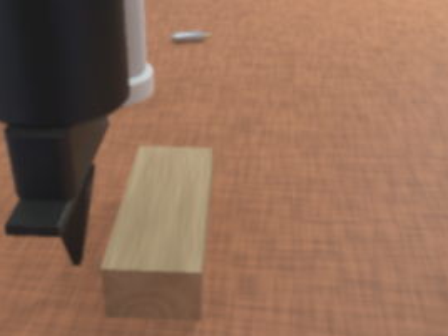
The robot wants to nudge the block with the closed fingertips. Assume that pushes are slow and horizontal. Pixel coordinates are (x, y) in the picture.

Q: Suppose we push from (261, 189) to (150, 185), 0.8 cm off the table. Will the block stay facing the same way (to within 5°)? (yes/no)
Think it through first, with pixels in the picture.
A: In the picture, it goes mostly left.
The center of mass is at (166, 221). Projected to the push's height, it's at (166, 233).
The push's line passes above the center of mass.
Pushing left, above the center of mass, turns it counterclockwise.
Answer: no
